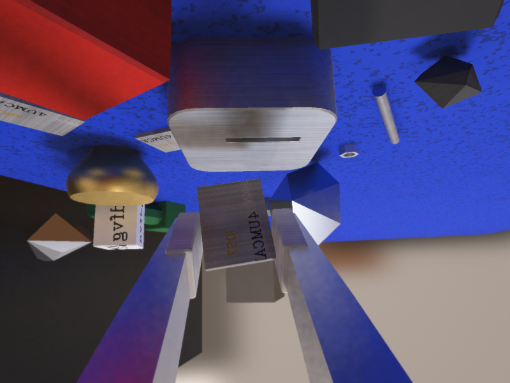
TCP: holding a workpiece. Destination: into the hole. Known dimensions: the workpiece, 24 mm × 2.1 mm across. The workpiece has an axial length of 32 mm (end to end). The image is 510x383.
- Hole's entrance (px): (263, 140)
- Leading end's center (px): (228, 184)
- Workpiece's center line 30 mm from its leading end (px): (240, 258)
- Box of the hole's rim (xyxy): [225, 137, 300, 142]
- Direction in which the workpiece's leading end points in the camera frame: [-0.18, -0.86, 0.48]
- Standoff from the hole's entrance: 13 mm
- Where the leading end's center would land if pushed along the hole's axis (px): (228, 151)

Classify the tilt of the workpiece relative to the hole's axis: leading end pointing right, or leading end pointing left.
Left

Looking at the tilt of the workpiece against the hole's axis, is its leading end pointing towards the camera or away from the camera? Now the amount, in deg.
Away, 18°

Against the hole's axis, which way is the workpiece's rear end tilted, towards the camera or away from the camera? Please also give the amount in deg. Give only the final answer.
Towards, 18°

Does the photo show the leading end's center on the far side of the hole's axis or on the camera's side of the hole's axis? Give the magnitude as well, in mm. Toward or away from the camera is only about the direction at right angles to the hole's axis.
Far side, 12 mm

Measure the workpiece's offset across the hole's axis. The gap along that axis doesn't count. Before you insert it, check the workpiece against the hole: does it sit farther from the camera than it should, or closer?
Farther
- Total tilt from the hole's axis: 20°
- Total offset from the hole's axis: 17 mm
